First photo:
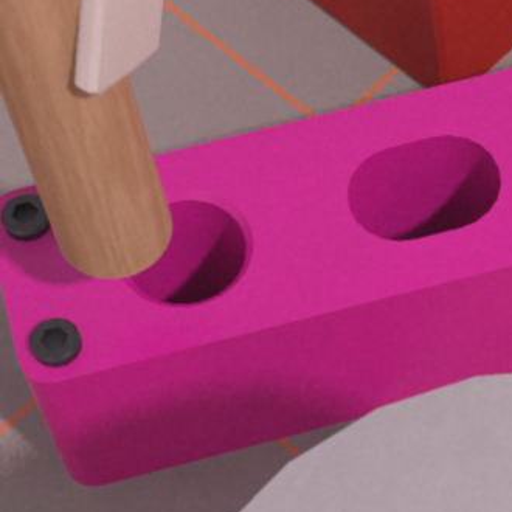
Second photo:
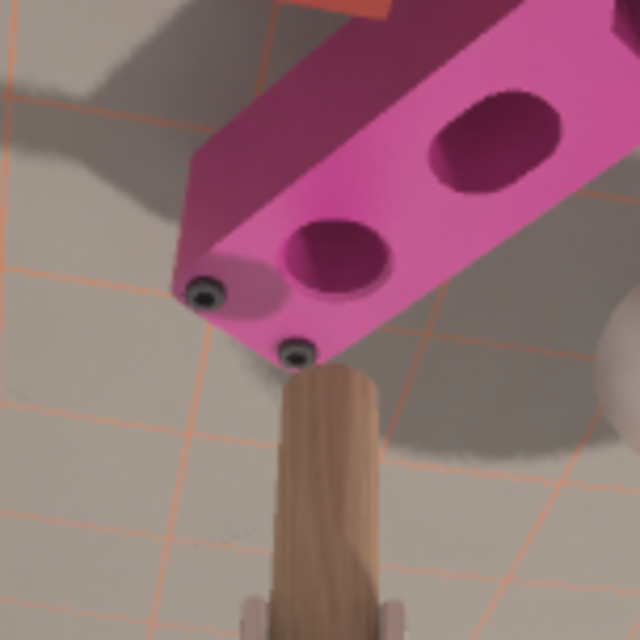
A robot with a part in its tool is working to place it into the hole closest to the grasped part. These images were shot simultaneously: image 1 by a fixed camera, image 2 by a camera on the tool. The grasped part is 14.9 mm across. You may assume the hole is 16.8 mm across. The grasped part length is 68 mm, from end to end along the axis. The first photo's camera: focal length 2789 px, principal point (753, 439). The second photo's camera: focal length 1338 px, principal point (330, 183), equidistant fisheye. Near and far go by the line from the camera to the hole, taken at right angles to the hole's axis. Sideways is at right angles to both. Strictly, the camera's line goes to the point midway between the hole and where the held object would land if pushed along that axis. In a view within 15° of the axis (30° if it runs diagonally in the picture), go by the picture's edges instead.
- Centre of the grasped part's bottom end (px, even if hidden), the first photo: (117, 237)
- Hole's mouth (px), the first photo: (184, 247)
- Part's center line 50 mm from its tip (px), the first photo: (41, 16)
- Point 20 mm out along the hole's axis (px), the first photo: (161, 171)
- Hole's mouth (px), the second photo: (334, 261)
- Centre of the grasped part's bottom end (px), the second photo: (330, 386)
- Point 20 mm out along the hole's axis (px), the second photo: (332, 353)
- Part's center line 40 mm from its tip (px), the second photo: (324, 603)
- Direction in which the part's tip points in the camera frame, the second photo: [0.02, -0.65, 0.76]
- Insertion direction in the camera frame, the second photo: [0.02, -0.65, 0.76]
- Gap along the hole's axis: 17.6 mm
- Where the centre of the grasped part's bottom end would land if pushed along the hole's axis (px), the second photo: (332, 305)
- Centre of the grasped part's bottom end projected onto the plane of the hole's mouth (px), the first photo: (140, 302)

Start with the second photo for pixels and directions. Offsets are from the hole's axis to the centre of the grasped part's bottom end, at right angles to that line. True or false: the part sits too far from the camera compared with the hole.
True

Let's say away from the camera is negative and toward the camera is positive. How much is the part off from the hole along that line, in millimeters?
-10.2 mm

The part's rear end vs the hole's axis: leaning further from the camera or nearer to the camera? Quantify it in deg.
Nearer, 0.1°
